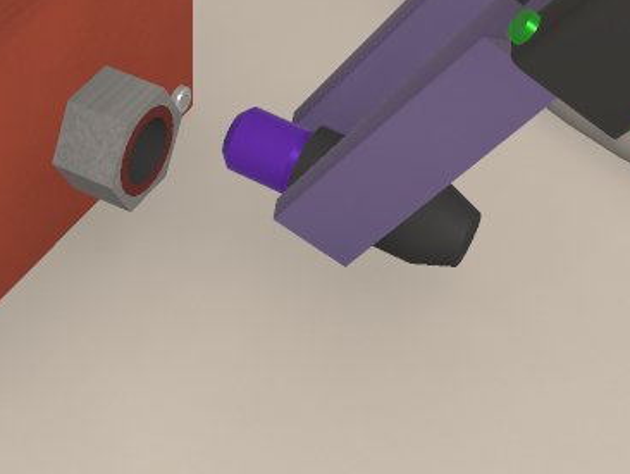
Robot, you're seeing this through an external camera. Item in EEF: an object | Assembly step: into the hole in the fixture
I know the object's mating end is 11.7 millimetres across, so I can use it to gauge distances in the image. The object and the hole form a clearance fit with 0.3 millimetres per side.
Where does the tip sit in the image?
(234, 134)

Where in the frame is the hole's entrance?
(147, 151)

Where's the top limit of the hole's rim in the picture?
(160, 117)

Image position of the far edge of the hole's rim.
(161, 156)

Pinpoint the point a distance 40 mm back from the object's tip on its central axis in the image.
(446, 230)

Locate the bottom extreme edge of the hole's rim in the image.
(134, 184)

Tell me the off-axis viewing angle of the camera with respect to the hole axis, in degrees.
65°

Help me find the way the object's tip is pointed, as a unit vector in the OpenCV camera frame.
[-0.86, -0.42, 0.29]

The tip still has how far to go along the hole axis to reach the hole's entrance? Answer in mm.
10.1 mm

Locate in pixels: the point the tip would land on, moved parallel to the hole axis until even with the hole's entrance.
(184, 114)

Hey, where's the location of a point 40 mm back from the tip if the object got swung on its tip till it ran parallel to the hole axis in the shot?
(447, 217)

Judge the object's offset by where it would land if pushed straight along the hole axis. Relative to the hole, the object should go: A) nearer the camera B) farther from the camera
A

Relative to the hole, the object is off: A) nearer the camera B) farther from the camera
B

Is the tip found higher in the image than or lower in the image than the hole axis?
higher

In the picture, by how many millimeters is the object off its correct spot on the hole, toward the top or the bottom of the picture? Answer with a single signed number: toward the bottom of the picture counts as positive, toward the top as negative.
-8.1 mm

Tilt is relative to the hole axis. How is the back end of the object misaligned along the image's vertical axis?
Tilted down

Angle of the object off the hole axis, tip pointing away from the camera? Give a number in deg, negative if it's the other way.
-5
